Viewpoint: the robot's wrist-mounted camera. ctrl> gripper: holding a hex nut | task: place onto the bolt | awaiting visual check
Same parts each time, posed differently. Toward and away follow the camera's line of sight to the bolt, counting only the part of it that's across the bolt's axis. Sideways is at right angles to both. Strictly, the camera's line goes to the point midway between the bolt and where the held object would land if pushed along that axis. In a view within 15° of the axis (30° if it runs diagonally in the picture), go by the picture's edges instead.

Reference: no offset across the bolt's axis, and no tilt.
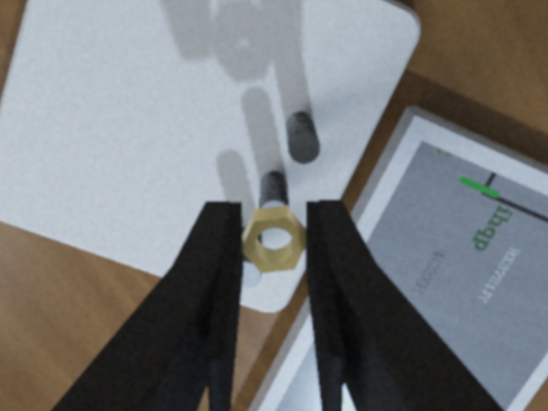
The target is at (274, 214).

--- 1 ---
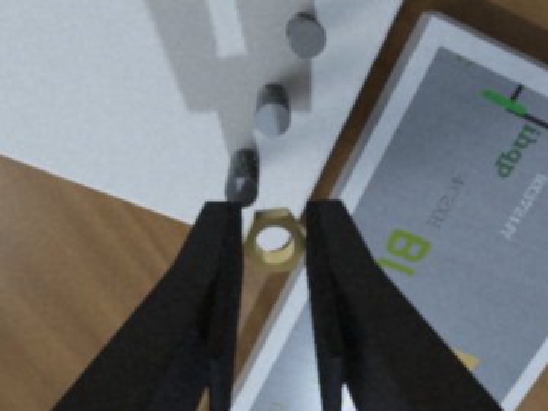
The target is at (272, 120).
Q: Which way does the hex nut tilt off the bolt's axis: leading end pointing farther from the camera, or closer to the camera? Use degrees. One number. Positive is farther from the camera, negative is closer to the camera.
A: 5.4
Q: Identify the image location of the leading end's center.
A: (274, 234)
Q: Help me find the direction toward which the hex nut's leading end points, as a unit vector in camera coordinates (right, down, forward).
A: [-0.05, -0.26, 0.97]
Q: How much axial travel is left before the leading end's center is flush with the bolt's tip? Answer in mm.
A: Can't tell exactly when looking along the axis: roughly 0 to 9 mm. A look from the side would help.

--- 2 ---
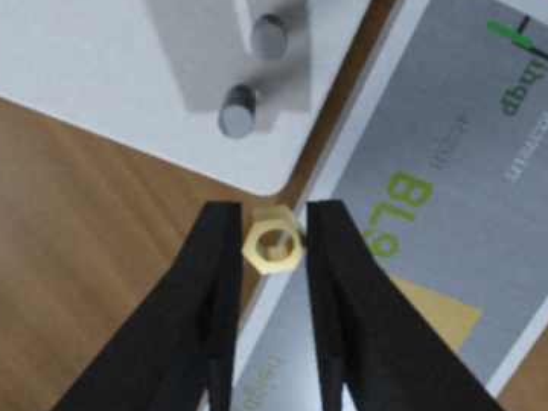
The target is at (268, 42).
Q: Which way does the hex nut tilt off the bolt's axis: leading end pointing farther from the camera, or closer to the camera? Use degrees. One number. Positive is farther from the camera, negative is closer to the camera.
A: -2.0
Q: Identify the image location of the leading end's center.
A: (272, 231)
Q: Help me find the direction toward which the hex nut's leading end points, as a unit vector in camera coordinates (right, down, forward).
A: [-0.14, -0.38, 0.91]
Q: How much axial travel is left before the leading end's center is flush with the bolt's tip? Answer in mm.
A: Can't tell exactly when looking along the axis: roughly 0 to 9 mm. A look from the side would help.

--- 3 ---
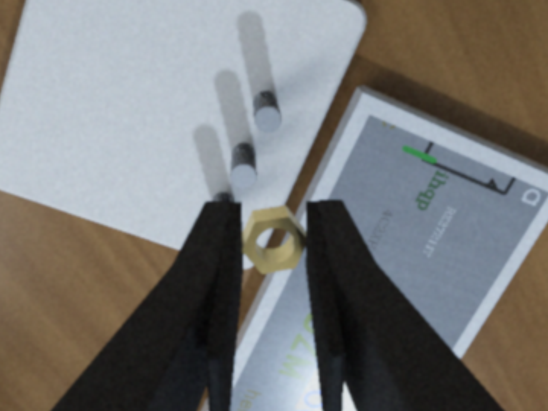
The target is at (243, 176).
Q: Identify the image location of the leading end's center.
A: (272, 232)
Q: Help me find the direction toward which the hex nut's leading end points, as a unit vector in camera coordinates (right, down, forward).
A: [-0.14, -0.34, 0.93]
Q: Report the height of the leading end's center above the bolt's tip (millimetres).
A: 27.6

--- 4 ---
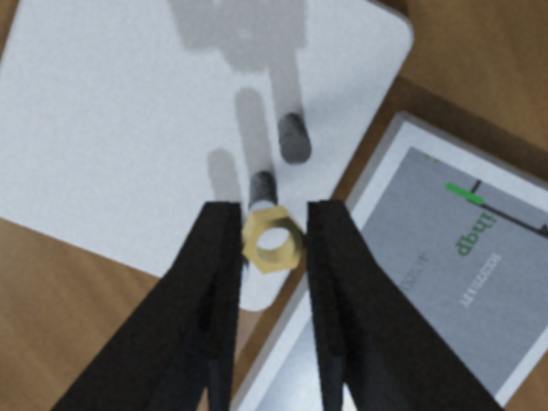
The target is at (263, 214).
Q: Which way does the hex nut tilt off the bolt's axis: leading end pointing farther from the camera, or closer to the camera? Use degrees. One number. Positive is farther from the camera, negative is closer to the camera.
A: 0.5
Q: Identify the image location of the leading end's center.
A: (270, 232)
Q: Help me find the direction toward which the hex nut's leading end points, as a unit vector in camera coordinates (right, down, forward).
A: [-0.22, -0.34, 0.92]
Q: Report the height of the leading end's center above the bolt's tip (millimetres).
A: 8.4

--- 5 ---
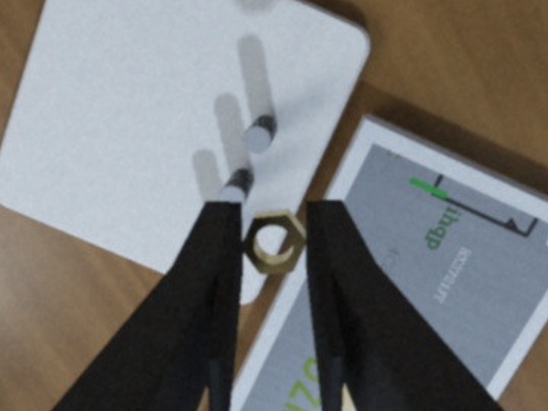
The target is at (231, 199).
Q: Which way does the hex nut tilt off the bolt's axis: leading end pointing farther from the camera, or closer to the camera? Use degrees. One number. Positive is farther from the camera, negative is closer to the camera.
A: 5.2
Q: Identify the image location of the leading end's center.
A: (276, 237)
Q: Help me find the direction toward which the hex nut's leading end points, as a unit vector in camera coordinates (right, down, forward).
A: [0.05, -0.14, 0.99]
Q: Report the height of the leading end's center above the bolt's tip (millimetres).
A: 21.1

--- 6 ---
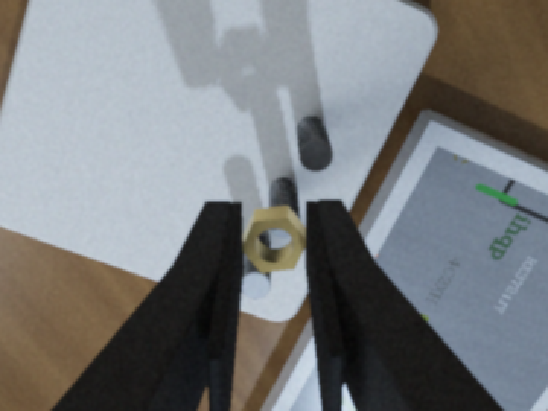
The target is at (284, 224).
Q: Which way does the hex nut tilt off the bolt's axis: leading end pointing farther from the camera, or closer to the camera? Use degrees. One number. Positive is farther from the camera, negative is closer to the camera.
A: -0.7
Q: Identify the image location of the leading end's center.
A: (274, 231)
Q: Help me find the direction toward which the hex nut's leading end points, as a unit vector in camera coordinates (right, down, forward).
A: [-0.02, -0.37, 0.93]
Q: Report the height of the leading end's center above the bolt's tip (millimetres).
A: 3.1

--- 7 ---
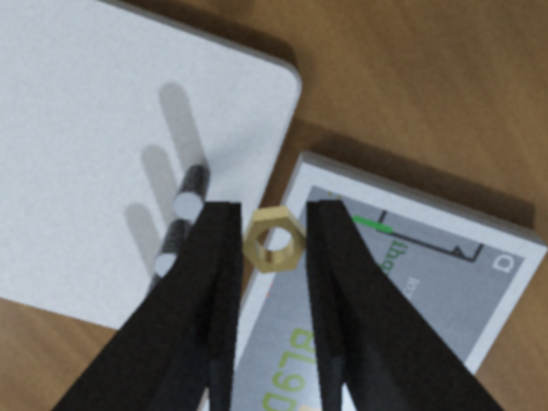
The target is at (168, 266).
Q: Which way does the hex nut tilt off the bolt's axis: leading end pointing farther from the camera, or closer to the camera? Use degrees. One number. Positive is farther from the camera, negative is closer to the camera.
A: 2.5
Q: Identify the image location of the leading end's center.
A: (273, 233)
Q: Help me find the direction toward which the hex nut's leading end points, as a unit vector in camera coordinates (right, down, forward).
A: [-0.06, -0.31, 0.95]
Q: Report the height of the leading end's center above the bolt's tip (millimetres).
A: 12.1
